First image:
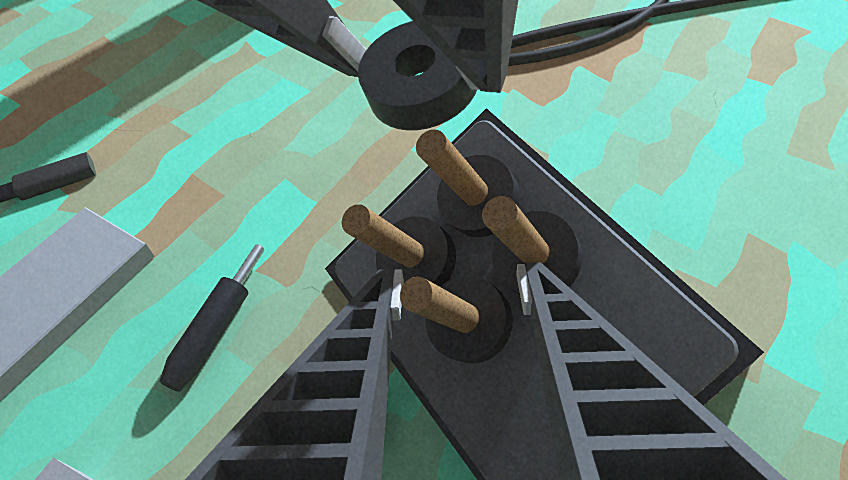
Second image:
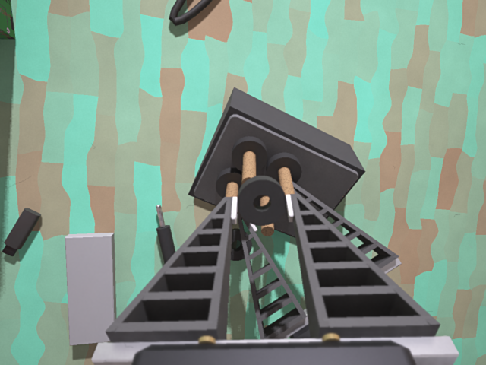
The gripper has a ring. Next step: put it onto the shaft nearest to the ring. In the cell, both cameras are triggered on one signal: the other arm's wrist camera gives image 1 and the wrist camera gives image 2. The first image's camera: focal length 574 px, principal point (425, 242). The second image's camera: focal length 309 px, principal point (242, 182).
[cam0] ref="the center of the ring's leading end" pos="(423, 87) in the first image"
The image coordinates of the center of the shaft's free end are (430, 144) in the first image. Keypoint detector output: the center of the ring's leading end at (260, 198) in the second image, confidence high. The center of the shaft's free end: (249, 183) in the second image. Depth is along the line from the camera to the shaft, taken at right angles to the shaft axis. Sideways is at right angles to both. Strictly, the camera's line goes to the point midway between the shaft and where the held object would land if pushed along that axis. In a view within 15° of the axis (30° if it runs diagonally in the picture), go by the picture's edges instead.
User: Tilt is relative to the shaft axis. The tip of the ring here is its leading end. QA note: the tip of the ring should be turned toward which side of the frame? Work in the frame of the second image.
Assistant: Right
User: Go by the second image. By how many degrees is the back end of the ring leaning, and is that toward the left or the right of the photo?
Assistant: 4°, toward the right.
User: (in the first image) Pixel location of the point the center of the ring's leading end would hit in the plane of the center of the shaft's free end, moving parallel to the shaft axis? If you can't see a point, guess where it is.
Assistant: (459, 132)
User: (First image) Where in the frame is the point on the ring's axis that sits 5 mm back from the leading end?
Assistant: (418, 70)
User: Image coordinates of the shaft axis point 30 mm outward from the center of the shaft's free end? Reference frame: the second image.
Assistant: (248, 213)
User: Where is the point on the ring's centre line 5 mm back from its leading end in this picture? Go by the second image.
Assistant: (261, 201)
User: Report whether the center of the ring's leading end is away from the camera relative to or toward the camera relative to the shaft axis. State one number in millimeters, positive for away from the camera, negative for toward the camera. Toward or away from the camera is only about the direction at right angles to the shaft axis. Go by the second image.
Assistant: -4.8
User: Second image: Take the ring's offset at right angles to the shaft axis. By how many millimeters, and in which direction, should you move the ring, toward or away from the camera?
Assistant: 4.8 mm away from the camera
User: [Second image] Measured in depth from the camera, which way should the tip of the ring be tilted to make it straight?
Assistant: Toward the camera
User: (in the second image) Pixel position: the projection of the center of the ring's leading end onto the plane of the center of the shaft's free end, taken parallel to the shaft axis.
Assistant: (259, 176)
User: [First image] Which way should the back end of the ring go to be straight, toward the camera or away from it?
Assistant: Toward the camera, by 5°.
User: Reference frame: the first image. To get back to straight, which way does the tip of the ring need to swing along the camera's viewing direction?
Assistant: Away from the camera
